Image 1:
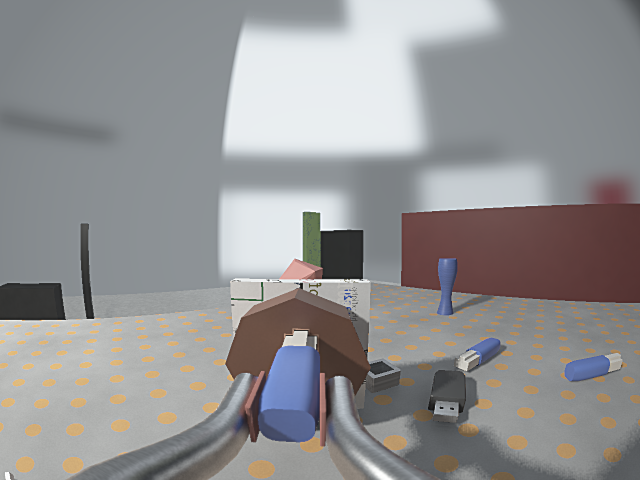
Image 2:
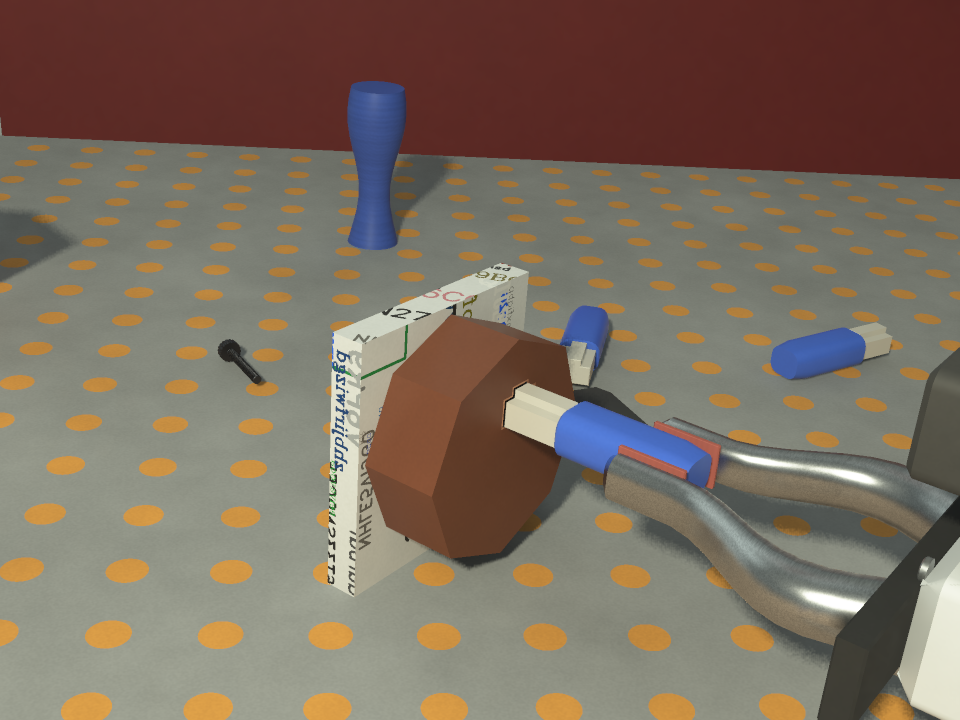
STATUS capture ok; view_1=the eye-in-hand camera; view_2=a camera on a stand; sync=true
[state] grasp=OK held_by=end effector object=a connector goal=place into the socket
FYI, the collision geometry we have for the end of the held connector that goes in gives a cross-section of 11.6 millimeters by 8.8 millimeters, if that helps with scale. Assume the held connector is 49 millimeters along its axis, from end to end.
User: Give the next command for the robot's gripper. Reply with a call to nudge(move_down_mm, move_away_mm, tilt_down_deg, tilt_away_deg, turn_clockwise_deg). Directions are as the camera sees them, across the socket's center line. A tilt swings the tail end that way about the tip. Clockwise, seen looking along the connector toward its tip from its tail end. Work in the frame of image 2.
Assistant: nudge(0.0, 0.0, 0, 0, 0)
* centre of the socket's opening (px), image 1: [301, 343]
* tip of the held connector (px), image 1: [301, 343]
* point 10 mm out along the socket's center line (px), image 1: [299, 354]
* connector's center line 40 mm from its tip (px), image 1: [290, 404]
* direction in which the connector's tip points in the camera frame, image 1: [0.00, 0.00, 1.00]
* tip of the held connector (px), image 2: [519, 406]
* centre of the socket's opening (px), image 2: [518, 406]
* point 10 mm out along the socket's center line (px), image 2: [552, 419]
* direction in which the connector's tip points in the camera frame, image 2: [-0.80, -0.31, 0.52]
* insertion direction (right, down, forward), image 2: [-0.80, -0.31, 0.52]
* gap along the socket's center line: 0.1 mm
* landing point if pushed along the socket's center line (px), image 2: [518, 406]
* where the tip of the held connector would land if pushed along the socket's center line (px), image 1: [301, 343]

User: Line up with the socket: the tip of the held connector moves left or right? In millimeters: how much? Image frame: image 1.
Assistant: 0.0 mm

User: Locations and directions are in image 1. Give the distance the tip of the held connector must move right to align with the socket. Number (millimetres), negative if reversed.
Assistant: 0.0
